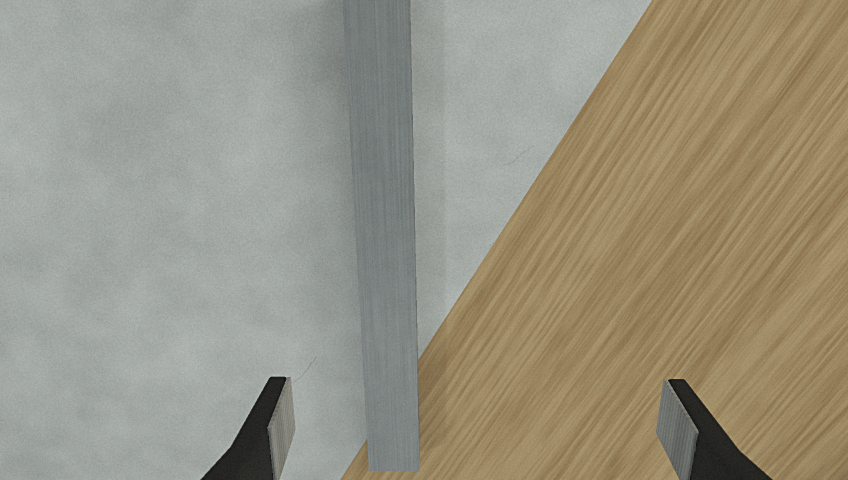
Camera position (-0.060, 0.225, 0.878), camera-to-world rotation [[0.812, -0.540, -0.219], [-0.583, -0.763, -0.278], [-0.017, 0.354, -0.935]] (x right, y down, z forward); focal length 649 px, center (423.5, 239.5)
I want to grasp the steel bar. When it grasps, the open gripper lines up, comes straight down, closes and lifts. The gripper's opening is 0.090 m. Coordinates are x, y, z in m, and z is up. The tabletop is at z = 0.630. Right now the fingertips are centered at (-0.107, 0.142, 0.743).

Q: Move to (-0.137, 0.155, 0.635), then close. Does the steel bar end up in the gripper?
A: Yes

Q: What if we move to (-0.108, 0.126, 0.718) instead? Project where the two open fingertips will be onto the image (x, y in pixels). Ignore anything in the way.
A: (343, 393) and (654, 395)

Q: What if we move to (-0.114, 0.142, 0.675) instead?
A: (317, 298) and (576, 299)
